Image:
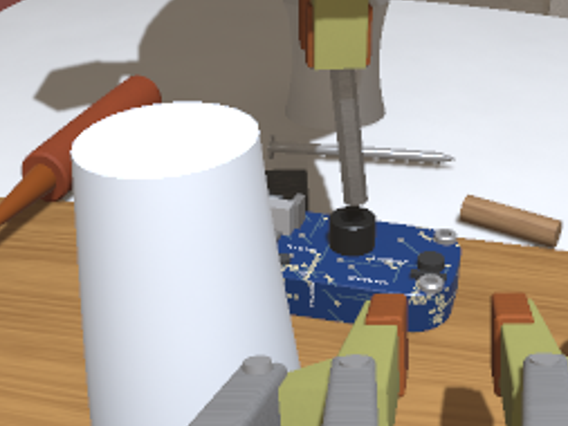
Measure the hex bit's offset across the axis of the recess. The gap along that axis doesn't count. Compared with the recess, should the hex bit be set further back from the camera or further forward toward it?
Further forward
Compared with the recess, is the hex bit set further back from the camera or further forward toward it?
Further back
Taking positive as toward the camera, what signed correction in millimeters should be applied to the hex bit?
+2.6 mm
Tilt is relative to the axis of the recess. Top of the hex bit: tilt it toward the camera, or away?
Toward
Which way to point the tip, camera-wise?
Away from the camera.
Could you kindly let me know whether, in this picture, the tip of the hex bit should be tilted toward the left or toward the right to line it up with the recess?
The tip should be tilted toward the left.
